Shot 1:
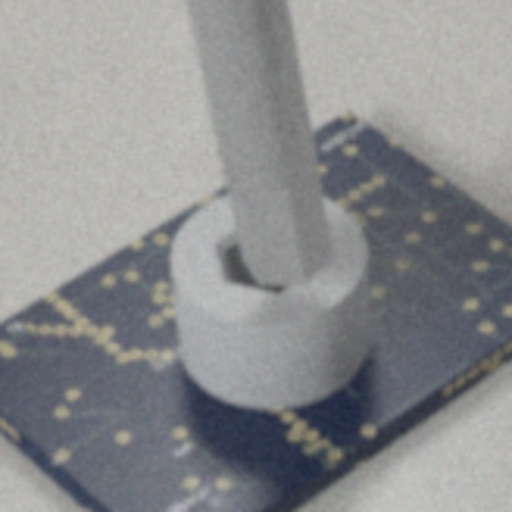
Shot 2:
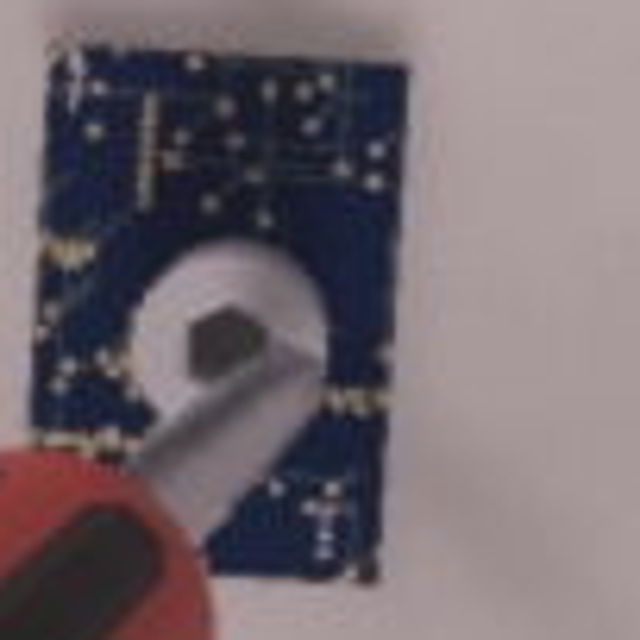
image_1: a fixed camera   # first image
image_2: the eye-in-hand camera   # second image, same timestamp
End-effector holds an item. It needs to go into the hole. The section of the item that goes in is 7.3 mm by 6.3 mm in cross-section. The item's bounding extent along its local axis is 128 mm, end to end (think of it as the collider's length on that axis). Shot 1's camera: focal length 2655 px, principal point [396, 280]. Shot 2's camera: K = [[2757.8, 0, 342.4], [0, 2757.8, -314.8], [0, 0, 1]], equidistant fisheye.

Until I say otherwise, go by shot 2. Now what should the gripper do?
Tilt the item's rear end 8 degrees to the right, pivoting on its leading end. Turn it 11 degrees clockwise, as seen from its rear end. Shift the item 4.6 mm to the left and 2.0 mm toward the top of the picture. Then push it straight in.

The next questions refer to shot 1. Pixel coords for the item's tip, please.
[289, 263]

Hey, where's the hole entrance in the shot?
[268, 254]

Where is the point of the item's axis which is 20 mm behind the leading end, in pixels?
[247, 53]

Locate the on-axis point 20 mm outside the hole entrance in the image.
[255, 62]

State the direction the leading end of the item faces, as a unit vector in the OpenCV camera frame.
[0.13, 0.76, 0.63]

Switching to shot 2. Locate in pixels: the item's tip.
[283, 381]

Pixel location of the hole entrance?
[228, 349]

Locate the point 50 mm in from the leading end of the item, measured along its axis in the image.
[143, 520]

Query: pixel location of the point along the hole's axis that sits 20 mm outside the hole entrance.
[214, 391]

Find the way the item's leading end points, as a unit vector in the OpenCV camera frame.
[0.16, 0.07, 0.99]

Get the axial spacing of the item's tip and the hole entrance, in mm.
3.5 mm

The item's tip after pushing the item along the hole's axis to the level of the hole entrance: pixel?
[285, 374]

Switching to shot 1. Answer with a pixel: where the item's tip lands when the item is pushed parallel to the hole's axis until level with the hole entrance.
[291, 295]
